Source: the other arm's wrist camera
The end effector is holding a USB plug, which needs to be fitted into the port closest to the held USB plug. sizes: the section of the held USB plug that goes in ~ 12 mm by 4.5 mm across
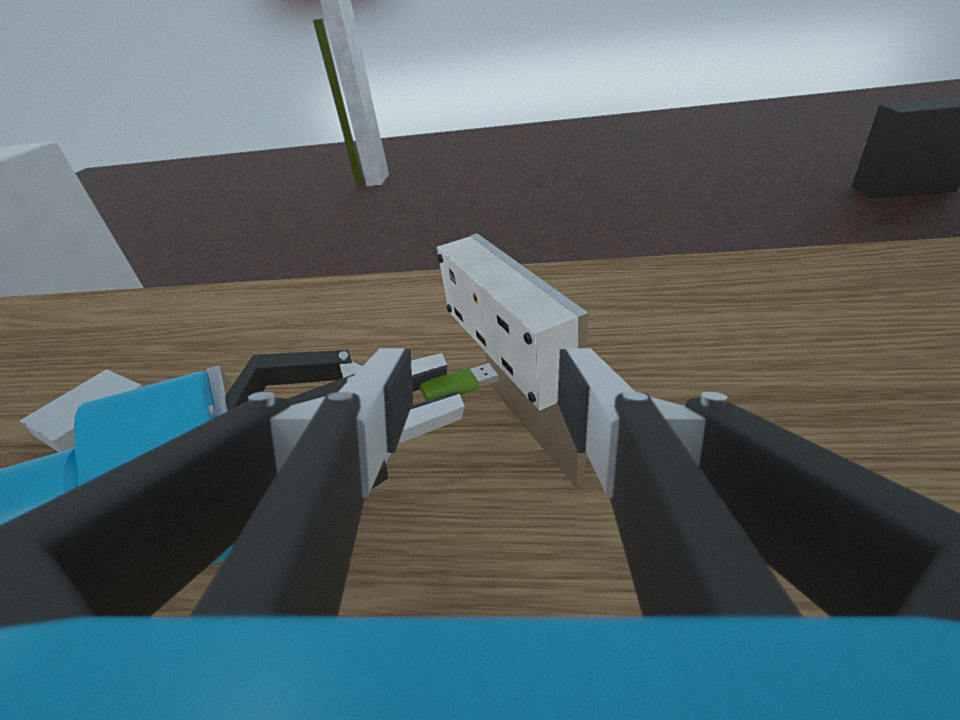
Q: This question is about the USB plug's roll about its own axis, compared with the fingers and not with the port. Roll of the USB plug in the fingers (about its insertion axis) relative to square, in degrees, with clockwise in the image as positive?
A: -26.8°

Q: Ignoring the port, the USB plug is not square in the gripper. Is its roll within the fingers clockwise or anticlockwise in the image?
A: Anticlockwise

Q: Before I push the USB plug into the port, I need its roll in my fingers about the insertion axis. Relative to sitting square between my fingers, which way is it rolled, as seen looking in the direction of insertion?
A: Counterclockwise

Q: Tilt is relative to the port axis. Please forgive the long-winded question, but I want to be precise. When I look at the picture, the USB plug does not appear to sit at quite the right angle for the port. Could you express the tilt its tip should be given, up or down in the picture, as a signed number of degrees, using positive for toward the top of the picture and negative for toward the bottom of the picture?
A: +4.0°
